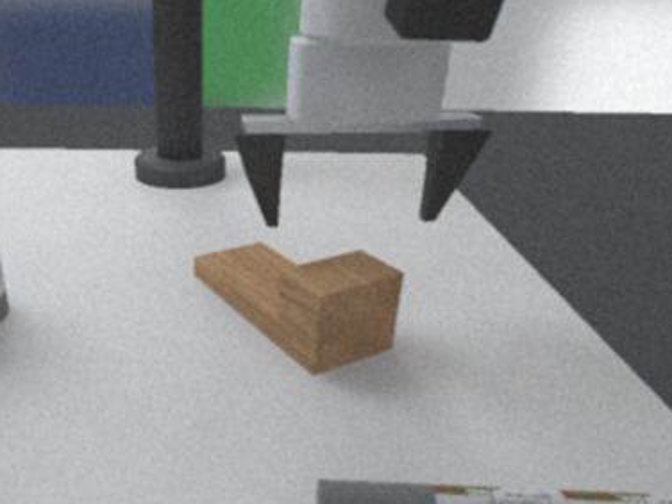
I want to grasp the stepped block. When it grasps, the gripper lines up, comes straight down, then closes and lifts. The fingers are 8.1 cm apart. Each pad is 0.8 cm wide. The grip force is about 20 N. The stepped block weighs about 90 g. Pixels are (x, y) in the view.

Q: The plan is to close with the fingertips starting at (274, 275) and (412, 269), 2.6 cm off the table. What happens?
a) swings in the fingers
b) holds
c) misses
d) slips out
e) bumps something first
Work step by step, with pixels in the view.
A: Way in: clear.
Between the pads: nothing. They close 0.8 cm to the side of it.
Answer: c
